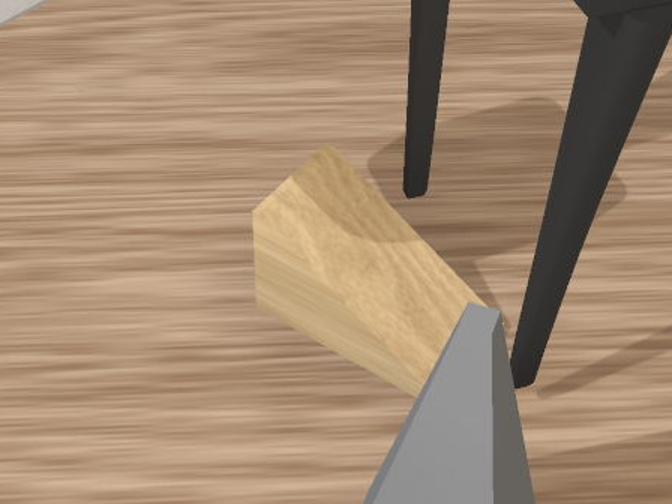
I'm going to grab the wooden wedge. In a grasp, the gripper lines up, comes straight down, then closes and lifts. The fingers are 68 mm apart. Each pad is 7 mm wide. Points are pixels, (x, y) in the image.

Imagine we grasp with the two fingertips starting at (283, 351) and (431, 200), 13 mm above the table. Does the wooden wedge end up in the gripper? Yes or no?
Yes
